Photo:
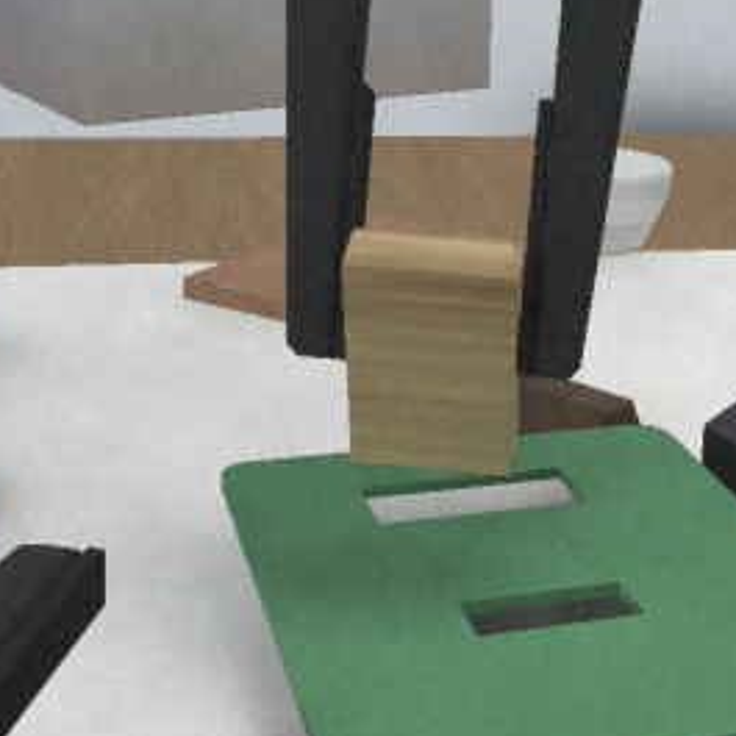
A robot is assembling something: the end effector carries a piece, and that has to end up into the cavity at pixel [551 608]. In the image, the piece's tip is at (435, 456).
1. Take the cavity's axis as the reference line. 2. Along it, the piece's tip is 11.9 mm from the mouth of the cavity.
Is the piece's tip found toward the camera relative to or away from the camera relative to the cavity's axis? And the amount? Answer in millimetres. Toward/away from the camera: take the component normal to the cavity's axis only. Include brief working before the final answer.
Lower end at (435, 456), cavity at (551, 608)
Gap along the axis ≈ 11.9 mm
Pushed straight in, it lands at (433, 552)
Its miss has a component of 53.6 px away from the camera
Scale that way ≈ 4.24 px/mm
Offset = 53.6 / 4.24 = 12.6 mm
So: Away, 12.6 mm
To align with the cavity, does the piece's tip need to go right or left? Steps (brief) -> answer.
Lower end at (435, 456), cavity at (551, 608)
Gap along the axis ≈ 11.9 mm
Pushed straight in, it lands at (433, 552)
Its miss has a component of 118.9 px left
Scale that way ≈ 9.01 px/mm
Offset = 118.9 / 9.01 = 13.2 mm
So: Right
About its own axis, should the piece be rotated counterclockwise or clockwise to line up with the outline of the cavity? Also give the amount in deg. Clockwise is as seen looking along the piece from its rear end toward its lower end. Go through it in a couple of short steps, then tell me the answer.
Across its lower end, its midline runs from (365, 450) to (505, 462)
Matched to the cavity, that would run from (365, 468) to (502, 445)
So it's rolled about 23° clockwise
So: Counterclockwise, 23 deg
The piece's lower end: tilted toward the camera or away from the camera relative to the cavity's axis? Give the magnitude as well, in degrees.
Away, 17 deg
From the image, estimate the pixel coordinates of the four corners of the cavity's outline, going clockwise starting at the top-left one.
(458, 603), (619, 581), (644, 613), (477, 636)
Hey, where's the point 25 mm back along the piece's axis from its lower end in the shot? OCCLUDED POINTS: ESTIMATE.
(434, 270)
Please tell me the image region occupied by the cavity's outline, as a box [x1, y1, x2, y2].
[458, 581, 644, 636]
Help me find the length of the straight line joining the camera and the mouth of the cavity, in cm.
17.3 cm
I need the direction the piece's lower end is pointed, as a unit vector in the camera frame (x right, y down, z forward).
[-0.06, 0.77, 0.63]
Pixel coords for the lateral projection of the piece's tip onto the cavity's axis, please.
(555, 508)
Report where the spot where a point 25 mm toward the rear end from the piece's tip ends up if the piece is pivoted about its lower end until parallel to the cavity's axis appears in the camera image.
(437, 240)
